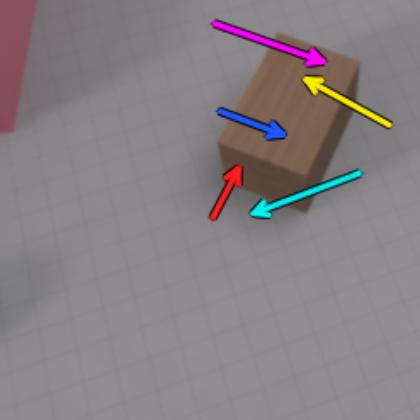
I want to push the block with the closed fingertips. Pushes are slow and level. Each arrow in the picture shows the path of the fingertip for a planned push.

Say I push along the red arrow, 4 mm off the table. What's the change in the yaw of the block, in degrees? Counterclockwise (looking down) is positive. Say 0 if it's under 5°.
-9
